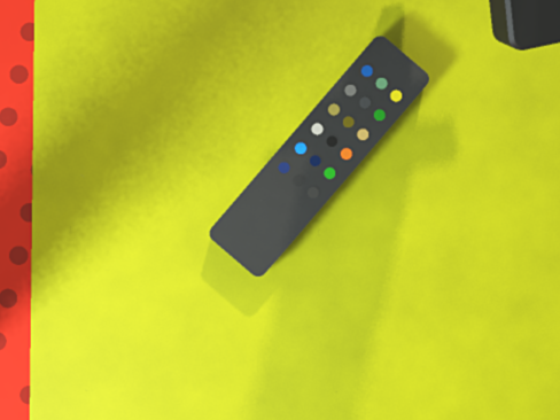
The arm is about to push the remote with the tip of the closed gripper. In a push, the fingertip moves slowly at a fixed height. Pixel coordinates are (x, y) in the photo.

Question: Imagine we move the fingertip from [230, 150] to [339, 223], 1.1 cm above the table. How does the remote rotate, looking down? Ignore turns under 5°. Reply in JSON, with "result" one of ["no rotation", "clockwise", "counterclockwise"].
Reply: {"result": "counterclockwise"}

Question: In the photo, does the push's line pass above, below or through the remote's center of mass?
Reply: Below it

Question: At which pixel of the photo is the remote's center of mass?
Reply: [319, 156]

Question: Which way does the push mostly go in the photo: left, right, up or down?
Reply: right
